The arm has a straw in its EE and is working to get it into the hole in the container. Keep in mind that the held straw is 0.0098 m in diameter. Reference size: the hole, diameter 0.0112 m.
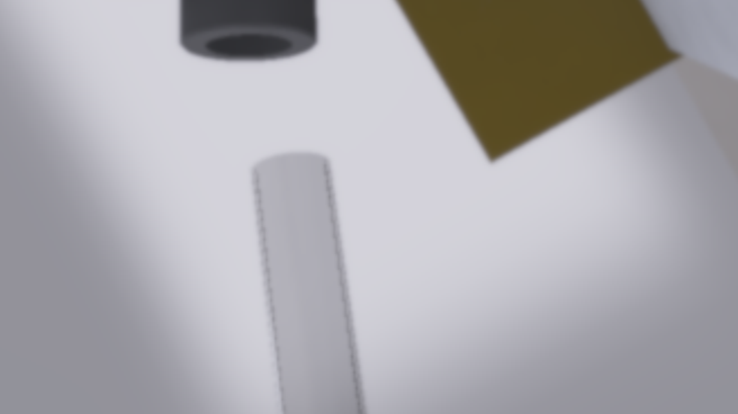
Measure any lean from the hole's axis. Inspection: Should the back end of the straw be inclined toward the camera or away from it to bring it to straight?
The back end should be inclined 11° away from the camera.
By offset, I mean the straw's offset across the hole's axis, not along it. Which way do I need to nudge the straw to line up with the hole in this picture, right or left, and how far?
Left, 5 mm
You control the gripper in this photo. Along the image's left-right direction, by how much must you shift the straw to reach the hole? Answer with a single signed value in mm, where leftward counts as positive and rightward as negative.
+5 mm
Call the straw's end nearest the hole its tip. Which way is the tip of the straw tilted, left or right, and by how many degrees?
Left, 5 degrees
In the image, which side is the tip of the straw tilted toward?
Left
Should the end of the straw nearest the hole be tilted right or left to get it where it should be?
right
